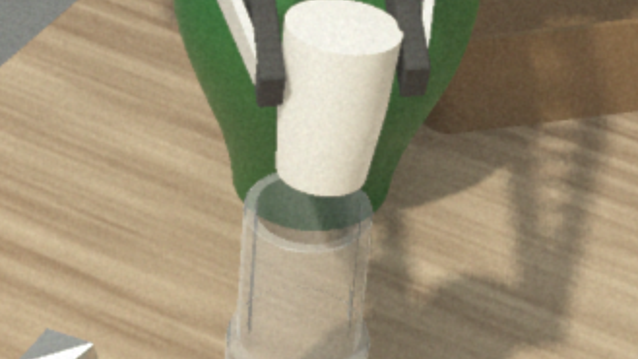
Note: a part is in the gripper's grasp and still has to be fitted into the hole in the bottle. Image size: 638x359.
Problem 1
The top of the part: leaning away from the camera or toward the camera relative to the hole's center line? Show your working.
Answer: Lower end at (321, 172)
30 mm back along its center line: (337, 64)
If it were straight, that would be at (329, 73)
The difference has a component of 11.1 px away from the camera
At about 2.51 px/mm, that's 11.1 / 2.51 = 4.4 mm
Its top leans asin(4.4 / 30) = 8° that way, so its lower end points toward the camera
Answer: away
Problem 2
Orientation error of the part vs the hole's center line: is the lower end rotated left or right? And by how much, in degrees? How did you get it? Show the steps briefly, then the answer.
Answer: Lower end at (321, 172)
30 mm back along its center line: (337, 64)
If it were straight, that would be at (329, 73)
The difference has a component of 7.7 px right
At about 4.2 px/mm, that's 7.7 / 4.2 = 1.8 mm
Its top leans asin(1.8 / 30) = 3° that way, so its lower end points left
Answer: 3° left
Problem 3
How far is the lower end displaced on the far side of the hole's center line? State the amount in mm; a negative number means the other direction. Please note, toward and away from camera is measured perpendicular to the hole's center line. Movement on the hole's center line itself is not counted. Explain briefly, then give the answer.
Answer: Lower end at (321, 172), hole at (308, 208)
Gap along the axis ≈ 24.4 mm
Pushed straight in, it lands at (314, 247)
Its miss has a component of 38.4 px toward the camera
Scale that way ≈ 2.6 px/mm
Offset = 38.4 / 2.6 = 14.8 mm
Answer: -14.8
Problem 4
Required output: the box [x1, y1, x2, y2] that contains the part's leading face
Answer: [276, 148, 365, 196]
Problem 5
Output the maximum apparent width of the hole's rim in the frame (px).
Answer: 107
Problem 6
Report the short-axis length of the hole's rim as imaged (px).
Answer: 69
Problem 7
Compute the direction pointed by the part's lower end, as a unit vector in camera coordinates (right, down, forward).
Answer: [-0.15, 0.90, 0.41]
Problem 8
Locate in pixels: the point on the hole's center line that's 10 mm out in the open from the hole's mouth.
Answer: (310, 178)
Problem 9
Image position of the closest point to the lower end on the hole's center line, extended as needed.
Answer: (314, 133)
